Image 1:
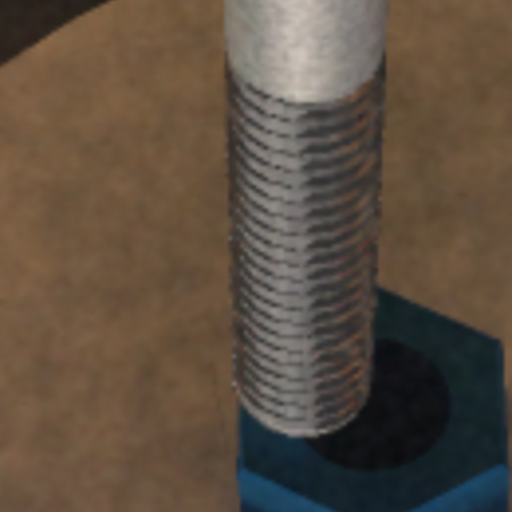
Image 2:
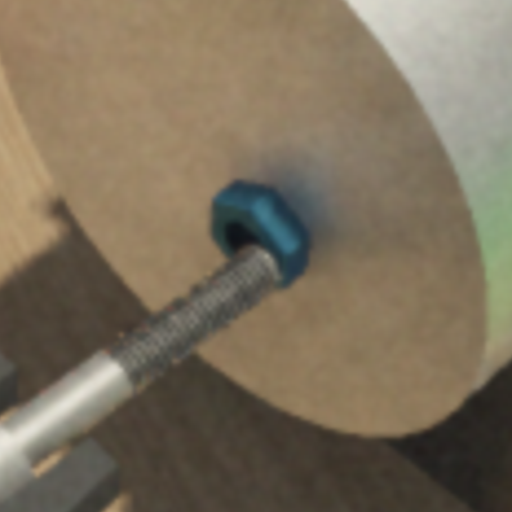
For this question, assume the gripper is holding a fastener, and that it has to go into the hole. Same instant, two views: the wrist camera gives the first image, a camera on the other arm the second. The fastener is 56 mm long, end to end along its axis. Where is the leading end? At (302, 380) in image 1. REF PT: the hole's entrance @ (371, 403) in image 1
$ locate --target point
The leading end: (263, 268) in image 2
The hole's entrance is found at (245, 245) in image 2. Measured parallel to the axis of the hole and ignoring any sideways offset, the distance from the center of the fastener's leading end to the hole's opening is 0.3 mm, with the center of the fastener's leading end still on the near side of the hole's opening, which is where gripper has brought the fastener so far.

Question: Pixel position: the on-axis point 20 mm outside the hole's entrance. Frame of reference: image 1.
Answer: (359, 181)

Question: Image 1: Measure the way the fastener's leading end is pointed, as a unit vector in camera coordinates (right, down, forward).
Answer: [0.01, 0.66, 0.75]

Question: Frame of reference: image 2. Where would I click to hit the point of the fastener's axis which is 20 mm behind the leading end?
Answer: (160, 341)

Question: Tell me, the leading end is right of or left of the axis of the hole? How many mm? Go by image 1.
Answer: 3.8 mm left

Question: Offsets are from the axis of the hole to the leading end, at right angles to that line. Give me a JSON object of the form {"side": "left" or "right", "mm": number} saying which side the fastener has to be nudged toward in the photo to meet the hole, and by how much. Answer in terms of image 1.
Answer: {"side": "right", "mm": 3.8}

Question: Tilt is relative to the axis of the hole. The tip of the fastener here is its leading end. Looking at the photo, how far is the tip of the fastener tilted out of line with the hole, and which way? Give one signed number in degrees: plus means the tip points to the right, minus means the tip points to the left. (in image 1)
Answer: -3°

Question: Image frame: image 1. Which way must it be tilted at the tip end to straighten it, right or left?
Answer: right

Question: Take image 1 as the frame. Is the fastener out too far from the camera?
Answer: Yes

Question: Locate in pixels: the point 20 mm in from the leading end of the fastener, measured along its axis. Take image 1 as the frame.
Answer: (304, 156)

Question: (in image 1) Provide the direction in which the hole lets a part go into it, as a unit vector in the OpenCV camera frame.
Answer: [0.06, 0.66, 0.75]

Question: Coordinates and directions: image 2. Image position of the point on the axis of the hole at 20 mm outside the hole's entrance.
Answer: (148, 323)

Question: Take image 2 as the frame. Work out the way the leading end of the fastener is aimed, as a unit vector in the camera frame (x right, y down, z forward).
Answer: [0.74, -0.55, 0.40]

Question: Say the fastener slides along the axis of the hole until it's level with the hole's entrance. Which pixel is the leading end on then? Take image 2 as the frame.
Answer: (264, 266)

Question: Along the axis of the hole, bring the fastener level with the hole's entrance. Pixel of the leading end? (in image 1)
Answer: (303, 383)

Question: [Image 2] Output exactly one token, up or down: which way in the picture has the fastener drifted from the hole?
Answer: down

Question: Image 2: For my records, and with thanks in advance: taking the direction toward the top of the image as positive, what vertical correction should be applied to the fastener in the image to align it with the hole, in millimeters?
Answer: +4.1 mm
